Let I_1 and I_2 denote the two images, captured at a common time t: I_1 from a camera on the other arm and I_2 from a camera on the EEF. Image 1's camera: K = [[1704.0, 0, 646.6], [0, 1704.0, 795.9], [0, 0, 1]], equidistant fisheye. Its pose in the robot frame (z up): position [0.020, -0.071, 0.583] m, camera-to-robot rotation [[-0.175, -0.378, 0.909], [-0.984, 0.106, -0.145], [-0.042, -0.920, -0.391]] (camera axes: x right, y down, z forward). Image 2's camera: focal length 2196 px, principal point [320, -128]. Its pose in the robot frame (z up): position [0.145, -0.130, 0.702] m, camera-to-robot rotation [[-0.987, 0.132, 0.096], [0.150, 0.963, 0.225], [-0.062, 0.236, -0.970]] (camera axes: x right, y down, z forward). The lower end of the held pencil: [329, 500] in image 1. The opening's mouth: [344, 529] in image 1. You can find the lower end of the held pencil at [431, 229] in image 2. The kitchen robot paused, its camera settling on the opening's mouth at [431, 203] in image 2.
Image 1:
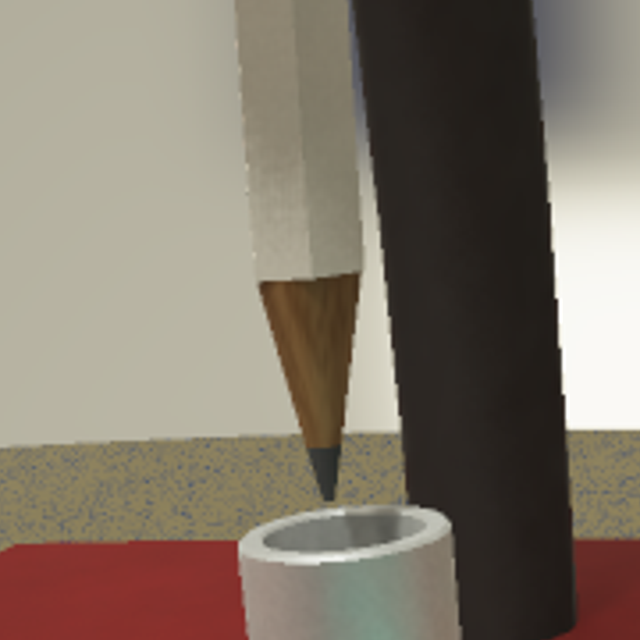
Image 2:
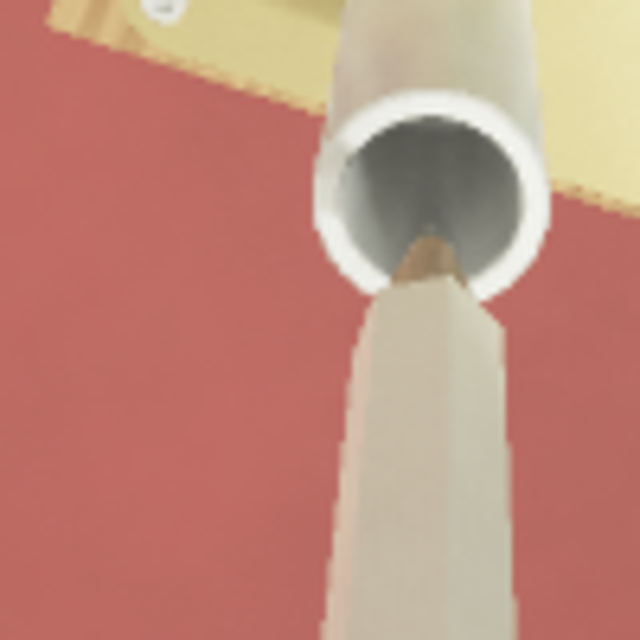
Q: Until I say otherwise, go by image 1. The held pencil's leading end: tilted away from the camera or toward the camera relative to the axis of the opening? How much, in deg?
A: 0.0 degrees
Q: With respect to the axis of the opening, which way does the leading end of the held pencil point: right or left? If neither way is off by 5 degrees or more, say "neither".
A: neither
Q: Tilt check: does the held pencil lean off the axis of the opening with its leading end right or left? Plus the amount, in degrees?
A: 0.0 degrees
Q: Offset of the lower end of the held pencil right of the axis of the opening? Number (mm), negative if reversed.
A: -1.0
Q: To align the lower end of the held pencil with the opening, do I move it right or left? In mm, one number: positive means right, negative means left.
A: 1.0
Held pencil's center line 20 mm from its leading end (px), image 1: [307, 255]
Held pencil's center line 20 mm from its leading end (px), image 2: [427, 352]
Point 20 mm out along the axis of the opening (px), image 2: [426, 321]
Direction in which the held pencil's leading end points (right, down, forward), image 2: [0.06, -0.24, 0.97]
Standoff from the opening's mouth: 2.5 mm
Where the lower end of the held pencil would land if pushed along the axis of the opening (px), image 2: [431, 216]
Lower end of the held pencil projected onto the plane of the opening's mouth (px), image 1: [332, 530]
